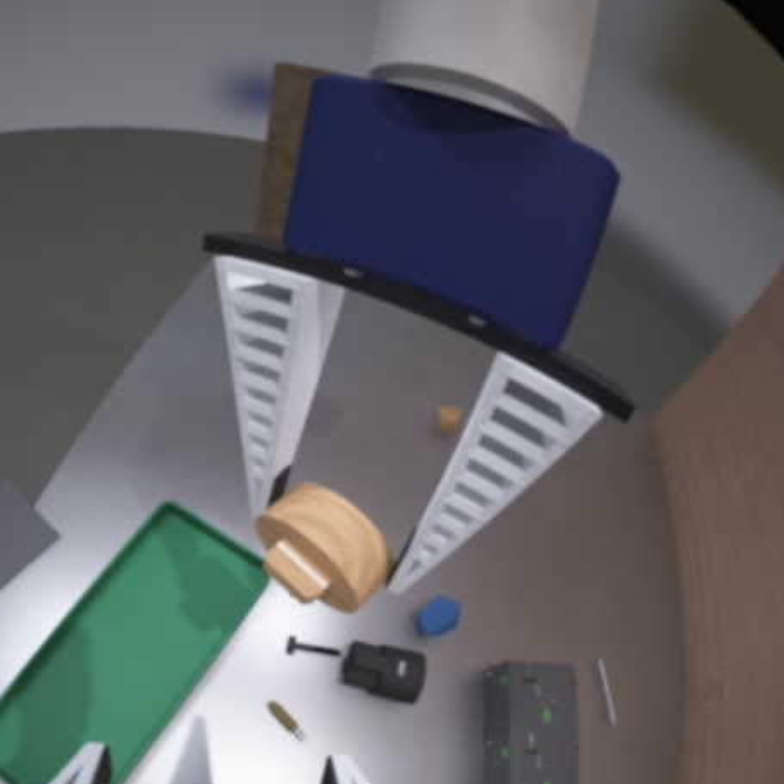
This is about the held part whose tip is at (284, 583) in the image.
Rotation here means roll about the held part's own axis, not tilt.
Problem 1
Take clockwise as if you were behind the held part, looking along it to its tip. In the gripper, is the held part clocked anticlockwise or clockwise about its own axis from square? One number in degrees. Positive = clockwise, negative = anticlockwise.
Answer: -8
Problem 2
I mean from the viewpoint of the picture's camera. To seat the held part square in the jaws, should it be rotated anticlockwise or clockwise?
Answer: Anticlockwise
